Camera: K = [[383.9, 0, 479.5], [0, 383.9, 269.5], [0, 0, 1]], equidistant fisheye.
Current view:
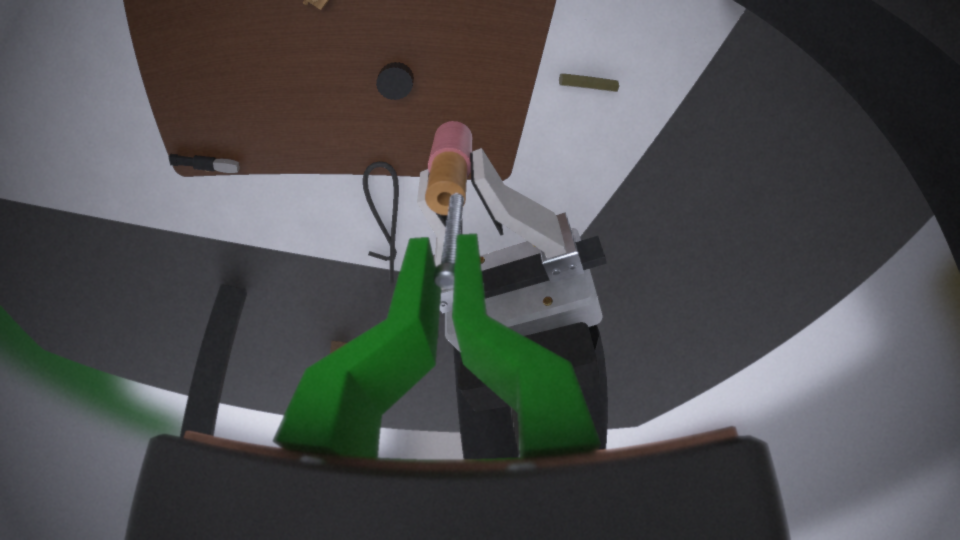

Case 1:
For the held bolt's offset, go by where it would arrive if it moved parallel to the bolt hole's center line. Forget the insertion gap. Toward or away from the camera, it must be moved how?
Away from the camera
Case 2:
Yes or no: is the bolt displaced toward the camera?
Yes
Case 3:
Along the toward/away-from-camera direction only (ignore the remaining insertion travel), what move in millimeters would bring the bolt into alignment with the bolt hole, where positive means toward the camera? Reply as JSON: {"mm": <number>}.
{"mm": -3.6}
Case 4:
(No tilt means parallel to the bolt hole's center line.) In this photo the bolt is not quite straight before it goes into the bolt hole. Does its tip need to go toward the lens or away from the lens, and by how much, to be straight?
Away from the lens, 7°
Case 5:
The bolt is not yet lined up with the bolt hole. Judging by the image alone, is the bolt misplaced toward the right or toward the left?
Toward the right
